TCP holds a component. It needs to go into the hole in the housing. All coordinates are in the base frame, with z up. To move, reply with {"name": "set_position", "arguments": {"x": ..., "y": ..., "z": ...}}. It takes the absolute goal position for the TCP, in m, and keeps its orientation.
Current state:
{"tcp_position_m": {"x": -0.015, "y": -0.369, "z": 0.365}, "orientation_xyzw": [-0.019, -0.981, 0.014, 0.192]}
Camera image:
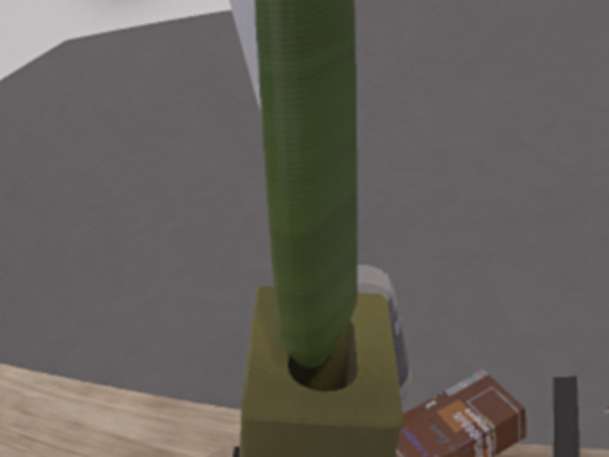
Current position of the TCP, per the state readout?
{"x": -0.015, "y": -0.369, "z": 0.365}

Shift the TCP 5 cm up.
{"name": "set_position", "arguments": {"x": -0.015, "y": -0.369, "z": 0.415}}

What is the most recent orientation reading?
[-0.019, -0.981, 0.014, 0.192]
